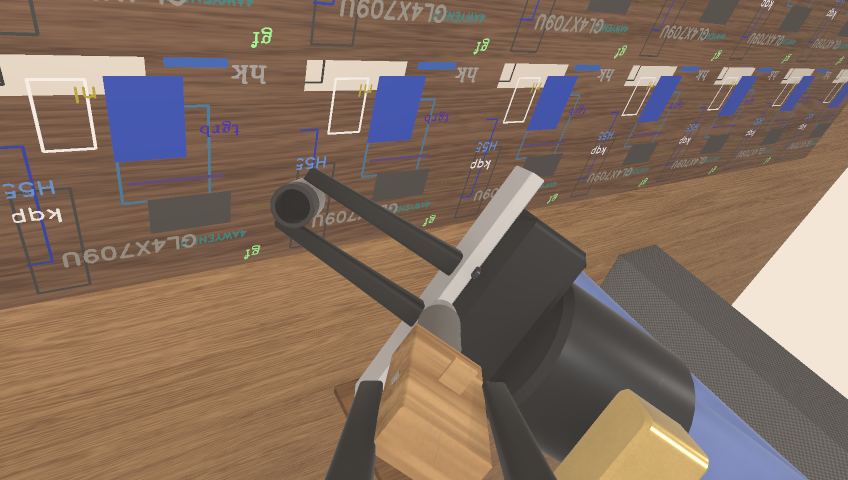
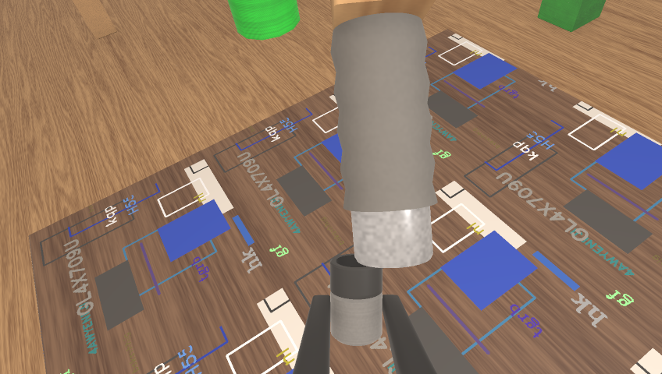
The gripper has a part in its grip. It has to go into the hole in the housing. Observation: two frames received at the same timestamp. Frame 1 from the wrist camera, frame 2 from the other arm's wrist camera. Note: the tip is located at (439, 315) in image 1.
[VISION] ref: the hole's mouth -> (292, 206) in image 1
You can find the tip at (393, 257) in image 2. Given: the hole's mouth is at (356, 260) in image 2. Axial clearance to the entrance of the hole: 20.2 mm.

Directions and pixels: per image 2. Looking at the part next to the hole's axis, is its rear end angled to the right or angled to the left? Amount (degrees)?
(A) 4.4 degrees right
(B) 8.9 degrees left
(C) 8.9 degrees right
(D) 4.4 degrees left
D
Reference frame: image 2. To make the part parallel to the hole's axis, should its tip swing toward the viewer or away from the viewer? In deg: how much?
2.1 degrees away
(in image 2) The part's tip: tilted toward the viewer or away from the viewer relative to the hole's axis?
toward
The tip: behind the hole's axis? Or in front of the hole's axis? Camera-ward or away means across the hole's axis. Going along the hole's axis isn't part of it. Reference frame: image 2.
in front
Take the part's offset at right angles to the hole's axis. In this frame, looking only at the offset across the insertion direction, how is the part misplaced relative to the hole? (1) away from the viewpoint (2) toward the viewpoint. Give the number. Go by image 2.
2
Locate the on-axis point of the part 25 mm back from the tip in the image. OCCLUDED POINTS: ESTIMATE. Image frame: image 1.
(437, 348)
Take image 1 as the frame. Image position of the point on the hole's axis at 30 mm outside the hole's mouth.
(270, 220)
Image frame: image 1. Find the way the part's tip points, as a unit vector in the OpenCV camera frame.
[0.06, -0.23, 0.97]
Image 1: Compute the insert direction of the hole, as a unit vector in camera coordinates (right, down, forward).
[-0.02, -0.20, 0.98]
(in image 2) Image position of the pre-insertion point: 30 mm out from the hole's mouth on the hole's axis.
(355, 163)
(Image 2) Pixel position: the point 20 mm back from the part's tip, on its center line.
(383, 123)
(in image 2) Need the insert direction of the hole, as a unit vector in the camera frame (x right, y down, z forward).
[0.01, 0.99, 0.12]
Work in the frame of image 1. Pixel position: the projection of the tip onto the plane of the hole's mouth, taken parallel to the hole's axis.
(436, 296)
